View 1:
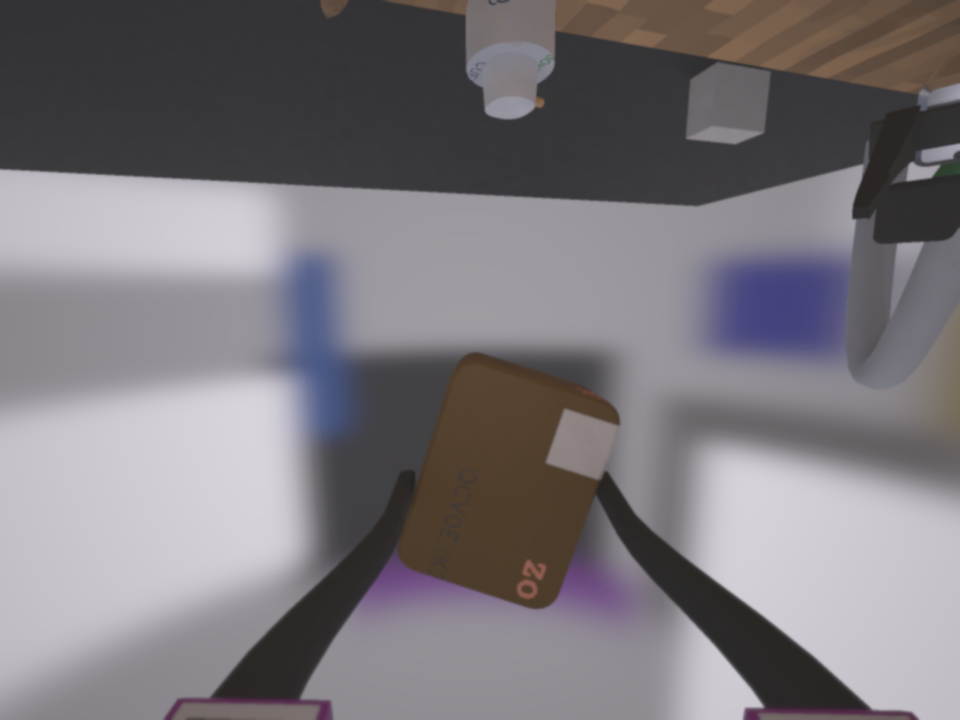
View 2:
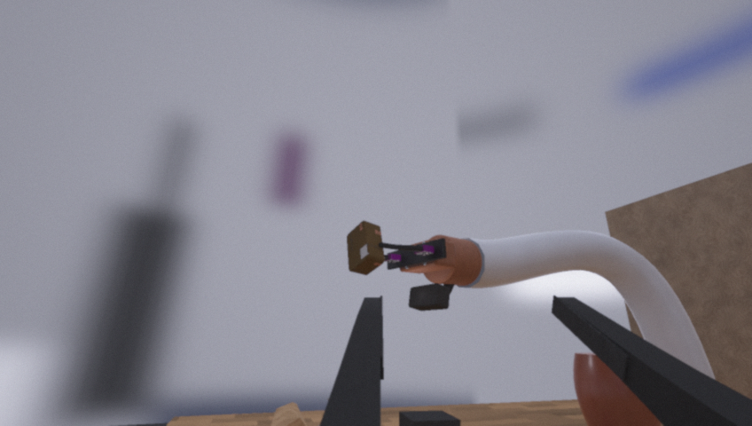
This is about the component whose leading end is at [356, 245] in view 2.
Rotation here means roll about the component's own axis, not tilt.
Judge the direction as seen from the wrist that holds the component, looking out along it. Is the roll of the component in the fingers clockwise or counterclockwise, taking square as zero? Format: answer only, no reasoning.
Clockwise

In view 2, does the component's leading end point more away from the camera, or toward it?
Toward
